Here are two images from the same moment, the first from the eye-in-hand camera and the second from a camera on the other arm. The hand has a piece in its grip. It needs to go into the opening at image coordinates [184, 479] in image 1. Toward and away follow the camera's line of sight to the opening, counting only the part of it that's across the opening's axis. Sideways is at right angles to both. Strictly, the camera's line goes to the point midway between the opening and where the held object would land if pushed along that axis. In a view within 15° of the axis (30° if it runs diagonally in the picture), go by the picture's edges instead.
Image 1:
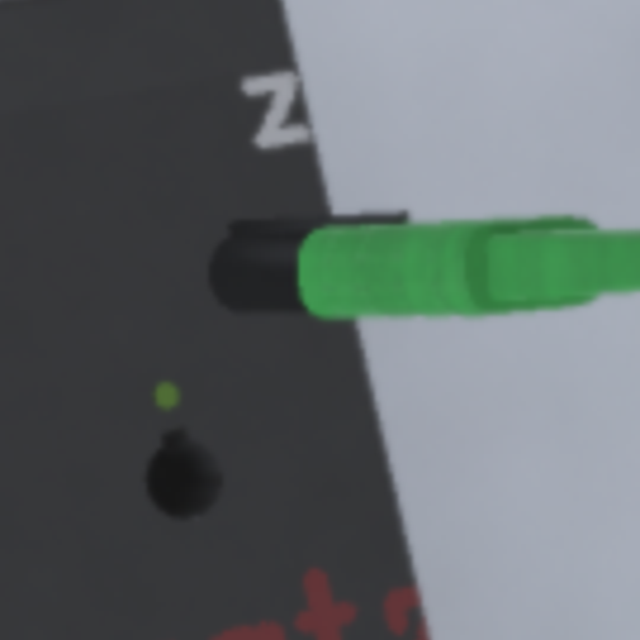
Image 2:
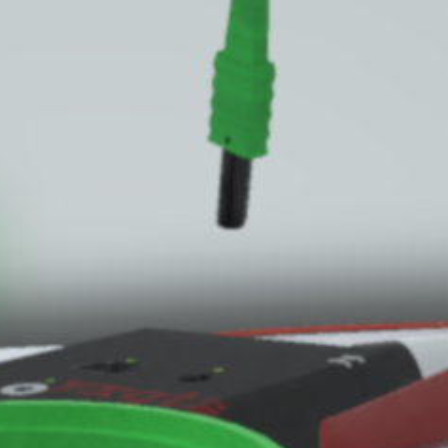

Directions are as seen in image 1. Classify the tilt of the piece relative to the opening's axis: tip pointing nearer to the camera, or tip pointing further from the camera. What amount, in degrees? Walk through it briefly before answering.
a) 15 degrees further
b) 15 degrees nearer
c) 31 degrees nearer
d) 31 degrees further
Tip at (239, 273)
30 mm back along its center line: (514, 265)
If it were straight, that would be at (365, 193)
The difference has a component of 113.4 px further from the camera
At about 14.87 px/mm, that's 113.4 / 14.87 = 7.6 mm
Its rear end leans asin(7.6 / 30) = 15° that way, so its tip points nearer to the camera
Answer: b
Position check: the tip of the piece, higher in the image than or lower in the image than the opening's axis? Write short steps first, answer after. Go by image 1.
Tip at (239, 273), opening at (184, 479)
Gap along the axis ≈ 28.4 mm
Pushed straight in, it lands at (149, 330)
Its miss has a component of 148.6 px toward the top of the picture
Scale that way ≈ 12.26 px/mm
Offset = 148.6 / 12.26 = 12.1 mm
Answer: higher
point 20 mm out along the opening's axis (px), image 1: (248, 454)
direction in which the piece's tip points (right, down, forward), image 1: [-0.59, 0.05, 0.81]
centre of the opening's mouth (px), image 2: (195, 378)
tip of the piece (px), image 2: (230, 223)
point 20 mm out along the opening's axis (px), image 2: (190, 275)
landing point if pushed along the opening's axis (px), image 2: (235, 367)
